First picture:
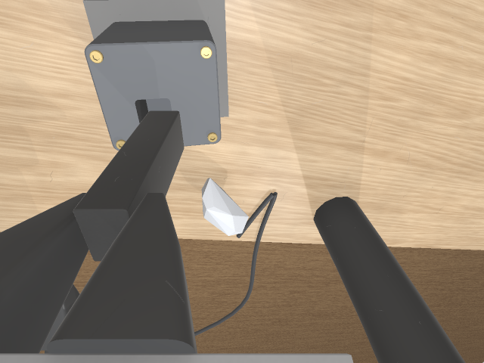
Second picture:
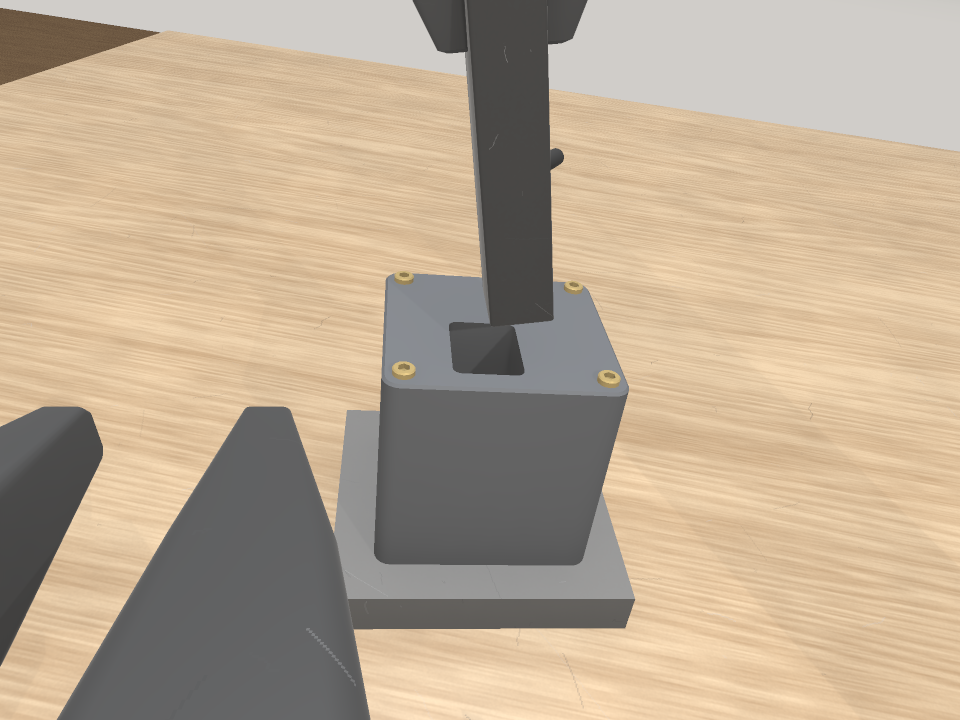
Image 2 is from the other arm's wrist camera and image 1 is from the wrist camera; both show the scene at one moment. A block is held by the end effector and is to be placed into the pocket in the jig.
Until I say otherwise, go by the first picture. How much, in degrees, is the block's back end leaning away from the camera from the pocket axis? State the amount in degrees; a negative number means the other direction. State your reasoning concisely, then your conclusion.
Tip at (167, 130)
50 mm back along its center line: (138, 184)
If it were straight, that would be at (161, 188)
The difference has a component of 0.1 px nearer to the camera
At about 2.0 px/mm, that's 0.1 / 2.0 = 0.0 mm
Its back end leans asin(0.0 / 50) = 0° that way
Answer: 0

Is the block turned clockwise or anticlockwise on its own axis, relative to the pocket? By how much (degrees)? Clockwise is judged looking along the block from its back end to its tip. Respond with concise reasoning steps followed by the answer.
Across its tip, its midline runs from (152, 130) to (182, 130)
Matched to the pocket, that would run from (152, 130) to (182, 130)
So it's rolled about 0°
Answer: 0°

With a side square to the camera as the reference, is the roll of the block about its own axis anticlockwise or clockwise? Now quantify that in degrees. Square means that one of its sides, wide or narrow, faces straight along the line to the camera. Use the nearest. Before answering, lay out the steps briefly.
Across its tip, its midline runs from (152, 130) to (182, 130)
Square to the camera, that would run from (153, 123) to (180, 137)
So it's rolled about 33° anticlockwise
Answer: Anticlockwise, 33°
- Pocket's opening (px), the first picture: (156, 120)
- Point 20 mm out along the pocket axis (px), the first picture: (153, 136)
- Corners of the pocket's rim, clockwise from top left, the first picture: (134, 100), (169, 97), (176, 138), (143, 140)
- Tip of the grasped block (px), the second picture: (516, 304)
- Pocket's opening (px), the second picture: (485, 347)
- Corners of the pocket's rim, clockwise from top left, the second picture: (448, 321), (514, 324), (525, 375), (453, 372)
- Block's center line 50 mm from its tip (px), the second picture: (506, 106)
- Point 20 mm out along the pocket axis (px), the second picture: (494, 281)
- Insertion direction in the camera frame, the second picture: [-0.11, 0.83, 0.55]
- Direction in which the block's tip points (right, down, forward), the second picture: [0.07, 0.85, 0.53]
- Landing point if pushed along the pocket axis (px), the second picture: (509, 348)
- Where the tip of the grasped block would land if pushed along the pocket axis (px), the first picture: (168, 119)
